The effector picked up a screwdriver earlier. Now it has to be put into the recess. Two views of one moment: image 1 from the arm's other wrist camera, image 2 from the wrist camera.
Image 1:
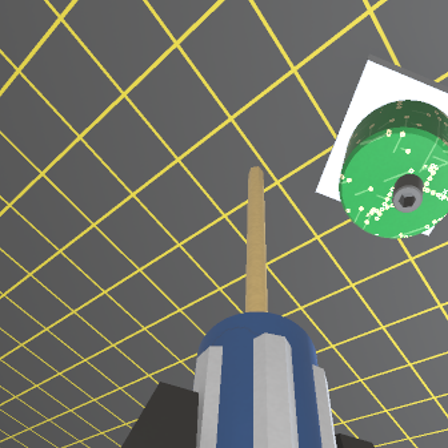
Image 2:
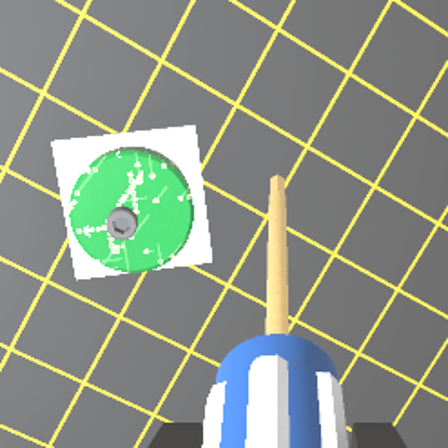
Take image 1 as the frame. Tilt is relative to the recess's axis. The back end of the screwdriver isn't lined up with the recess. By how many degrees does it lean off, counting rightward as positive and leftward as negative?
+11°
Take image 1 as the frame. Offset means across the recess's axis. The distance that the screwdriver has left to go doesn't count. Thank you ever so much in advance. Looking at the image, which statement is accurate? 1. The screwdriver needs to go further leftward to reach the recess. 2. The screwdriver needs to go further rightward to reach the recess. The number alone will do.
2
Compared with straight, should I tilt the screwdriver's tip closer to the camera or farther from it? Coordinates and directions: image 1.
Closer to the camera.
